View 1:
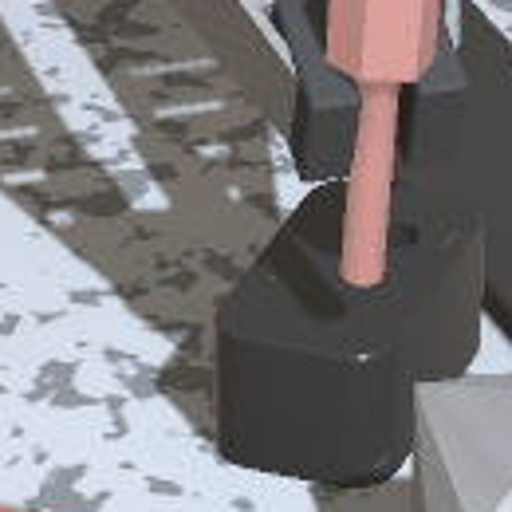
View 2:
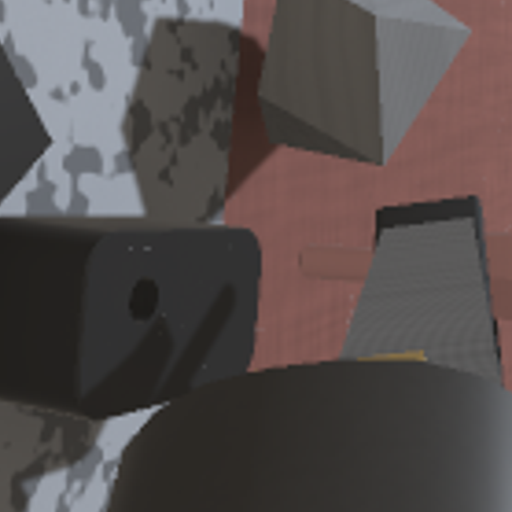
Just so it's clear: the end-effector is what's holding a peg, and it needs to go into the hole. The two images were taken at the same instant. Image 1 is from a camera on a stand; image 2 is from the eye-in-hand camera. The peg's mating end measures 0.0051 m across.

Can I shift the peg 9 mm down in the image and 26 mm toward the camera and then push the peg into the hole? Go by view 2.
Not yet. Swing the peg's back end 2° down in the image and 5° away from the camera, pivoting on its tip. Then make that move, and slide it straight in.
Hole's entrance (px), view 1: (396, 235)
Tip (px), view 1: (361, 281)
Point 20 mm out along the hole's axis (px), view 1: (396, 97)
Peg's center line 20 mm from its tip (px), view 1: (373, 134)
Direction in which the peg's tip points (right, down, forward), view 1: [-0.08, 0.85, 0.52]
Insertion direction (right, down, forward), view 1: [-0.01, 0.83, 0.56]
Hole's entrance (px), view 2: (144, 300)
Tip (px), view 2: (304, 260)
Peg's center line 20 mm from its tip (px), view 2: (424, 269)
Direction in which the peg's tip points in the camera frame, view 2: [-0.89, -0.05, 0.45]
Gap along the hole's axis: 9 mm
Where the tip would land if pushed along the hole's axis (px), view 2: (252, 253)
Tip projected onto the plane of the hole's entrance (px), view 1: (361, 344)
